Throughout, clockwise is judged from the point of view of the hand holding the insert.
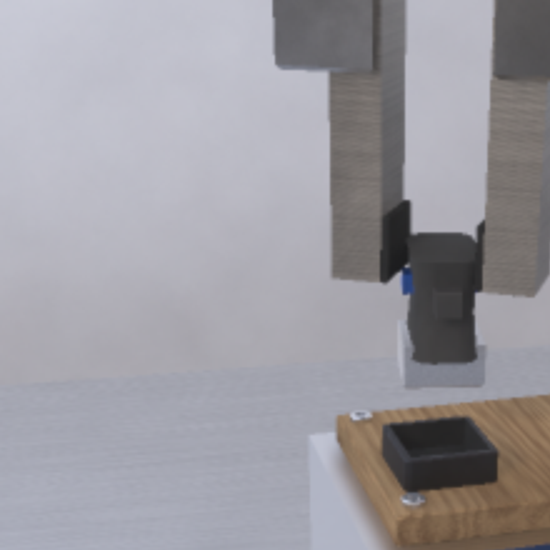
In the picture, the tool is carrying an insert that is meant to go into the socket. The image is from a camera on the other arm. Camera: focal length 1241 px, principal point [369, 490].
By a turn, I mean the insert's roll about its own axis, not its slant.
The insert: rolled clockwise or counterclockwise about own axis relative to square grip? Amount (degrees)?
counterclockwise, 21°
